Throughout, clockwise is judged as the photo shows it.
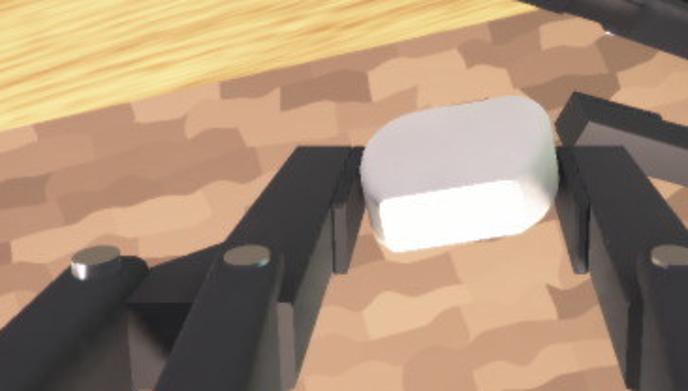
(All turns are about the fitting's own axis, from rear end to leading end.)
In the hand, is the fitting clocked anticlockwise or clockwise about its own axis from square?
anticlockwise
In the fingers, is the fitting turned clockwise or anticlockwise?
anticlockwise
